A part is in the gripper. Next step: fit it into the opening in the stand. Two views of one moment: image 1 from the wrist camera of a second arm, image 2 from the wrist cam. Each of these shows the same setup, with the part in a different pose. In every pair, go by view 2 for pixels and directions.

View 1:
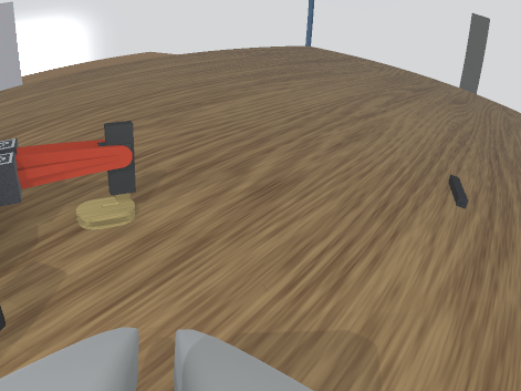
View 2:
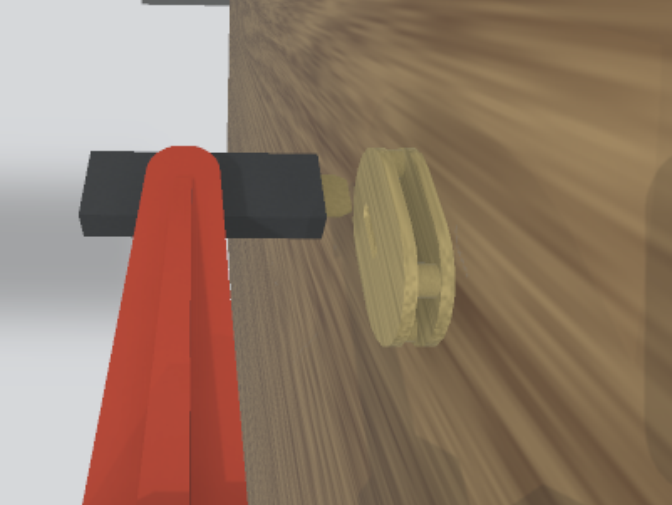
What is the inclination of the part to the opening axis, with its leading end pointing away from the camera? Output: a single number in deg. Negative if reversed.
0.0

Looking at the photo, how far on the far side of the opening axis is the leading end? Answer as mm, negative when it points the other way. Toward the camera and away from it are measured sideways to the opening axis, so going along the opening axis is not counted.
5

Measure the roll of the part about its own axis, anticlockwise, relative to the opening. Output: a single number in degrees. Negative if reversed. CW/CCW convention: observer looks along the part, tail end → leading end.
-2.2

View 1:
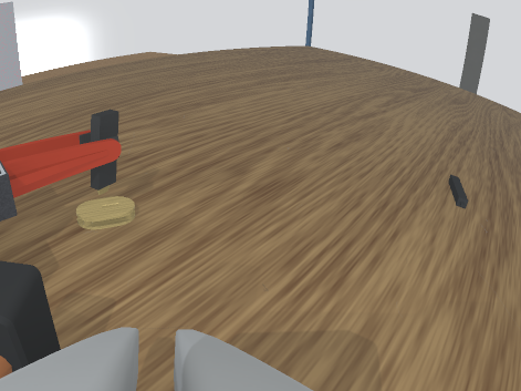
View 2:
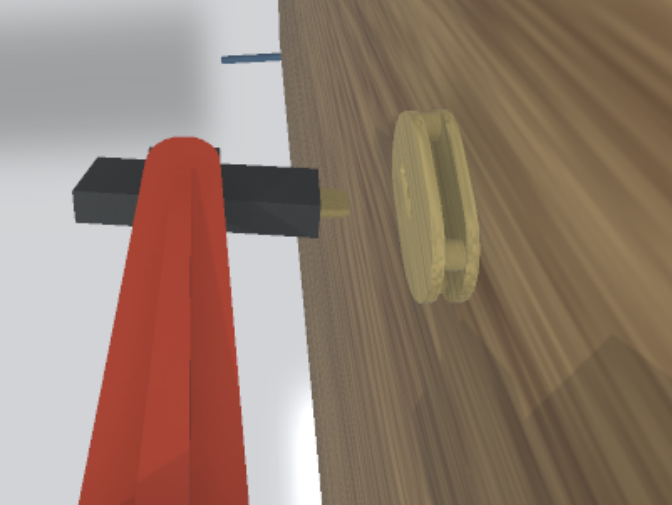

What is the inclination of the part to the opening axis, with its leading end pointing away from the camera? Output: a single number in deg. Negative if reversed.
-0.6

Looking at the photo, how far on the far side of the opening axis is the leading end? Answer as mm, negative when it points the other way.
-6

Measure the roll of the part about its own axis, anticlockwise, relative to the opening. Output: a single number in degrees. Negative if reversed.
38.2

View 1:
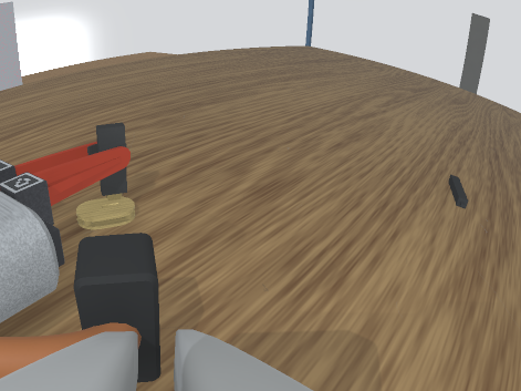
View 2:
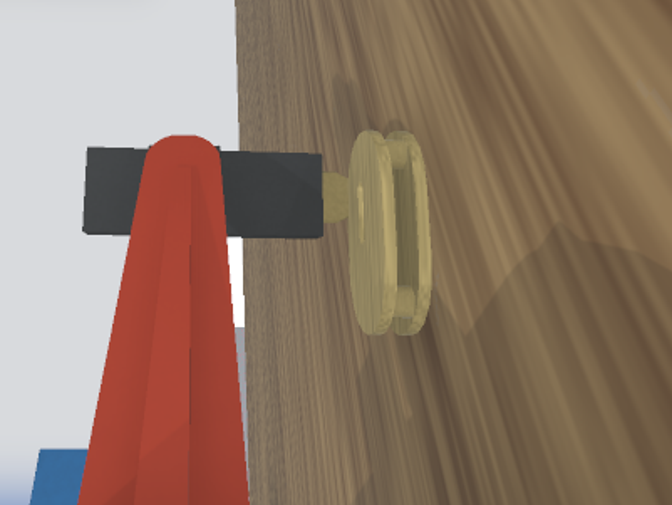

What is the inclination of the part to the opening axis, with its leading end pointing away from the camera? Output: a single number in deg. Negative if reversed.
3.1

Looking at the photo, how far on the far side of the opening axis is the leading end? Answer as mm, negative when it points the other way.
4

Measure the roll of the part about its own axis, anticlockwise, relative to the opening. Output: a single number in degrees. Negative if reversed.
-1.0

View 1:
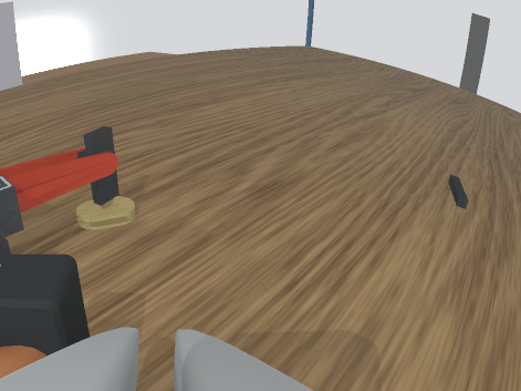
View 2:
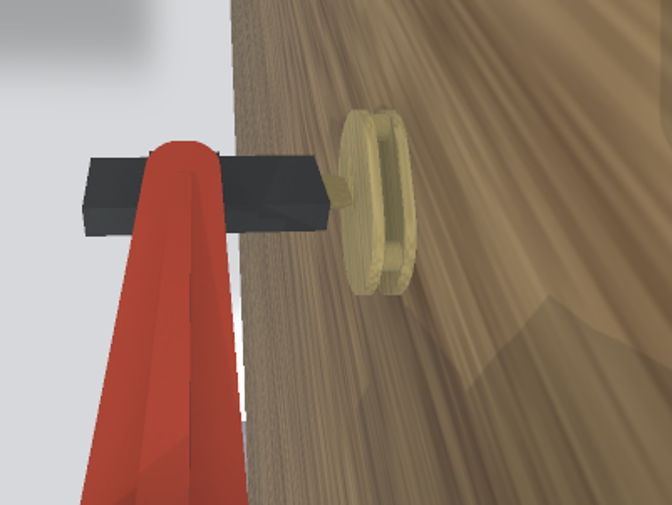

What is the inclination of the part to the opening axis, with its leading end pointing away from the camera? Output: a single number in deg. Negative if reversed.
3.6

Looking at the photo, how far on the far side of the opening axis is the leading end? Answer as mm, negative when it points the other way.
-4

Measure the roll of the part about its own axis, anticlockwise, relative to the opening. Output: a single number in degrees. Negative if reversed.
33.7

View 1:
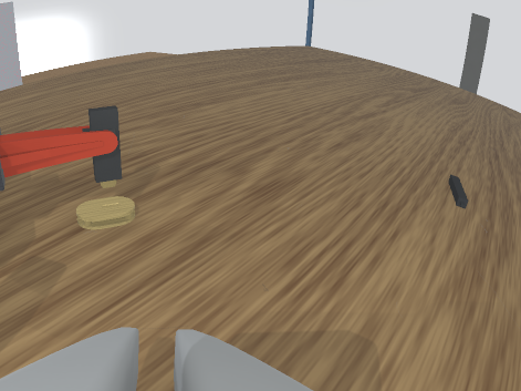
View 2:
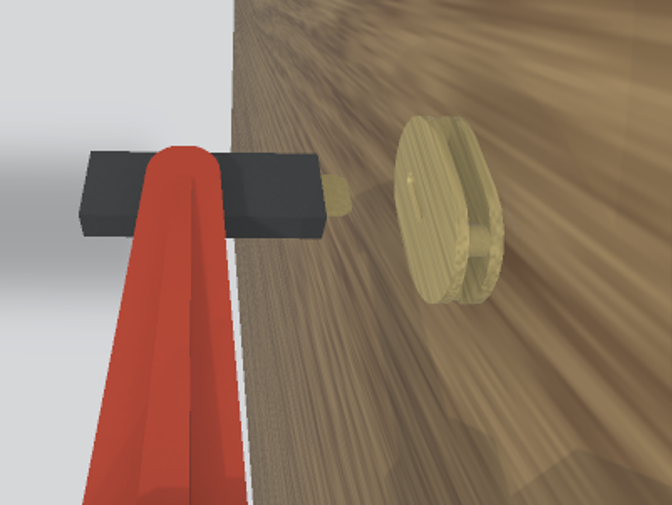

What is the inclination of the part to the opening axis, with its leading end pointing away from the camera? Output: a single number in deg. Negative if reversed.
0.0

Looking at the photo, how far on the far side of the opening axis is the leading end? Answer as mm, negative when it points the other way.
0

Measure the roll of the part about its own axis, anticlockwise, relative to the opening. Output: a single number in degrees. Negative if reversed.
0.0
